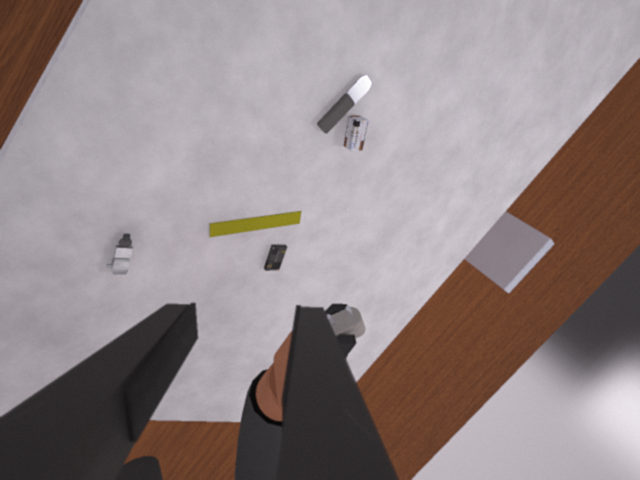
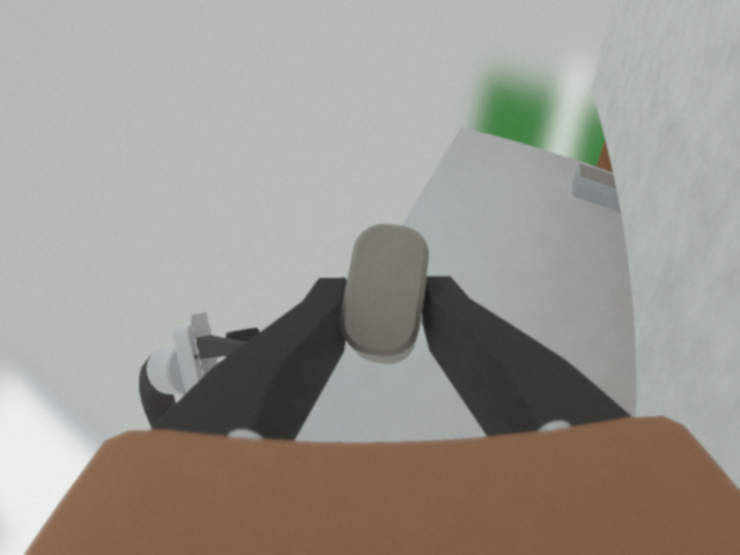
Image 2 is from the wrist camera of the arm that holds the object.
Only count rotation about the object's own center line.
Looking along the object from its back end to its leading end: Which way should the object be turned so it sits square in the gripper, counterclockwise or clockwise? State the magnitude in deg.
10 degrees counterclockwise
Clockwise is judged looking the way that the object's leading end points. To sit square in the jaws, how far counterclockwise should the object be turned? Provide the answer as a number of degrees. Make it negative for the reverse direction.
+10
